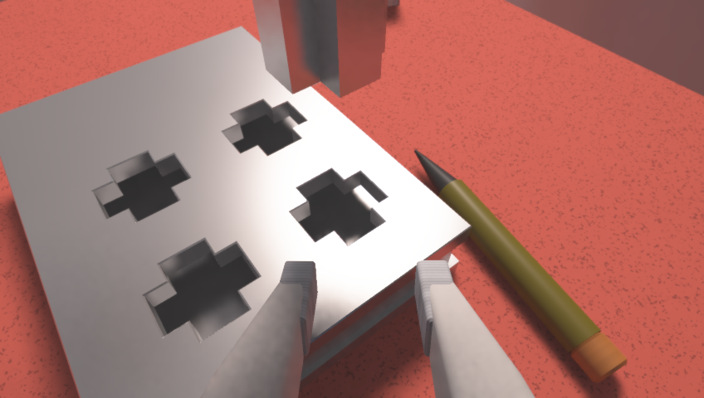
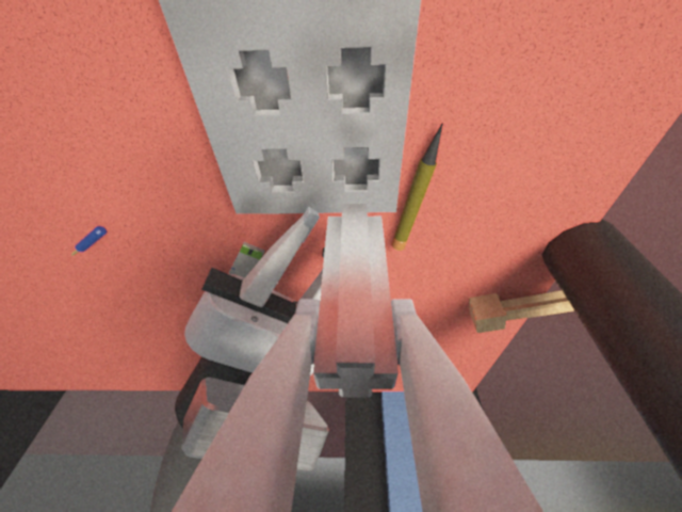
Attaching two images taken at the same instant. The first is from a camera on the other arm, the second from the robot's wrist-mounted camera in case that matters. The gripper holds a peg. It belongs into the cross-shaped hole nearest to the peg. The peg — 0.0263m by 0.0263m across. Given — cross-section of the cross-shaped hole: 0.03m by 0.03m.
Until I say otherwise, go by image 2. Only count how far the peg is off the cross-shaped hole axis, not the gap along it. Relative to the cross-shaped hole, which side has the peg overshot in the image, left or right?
Left
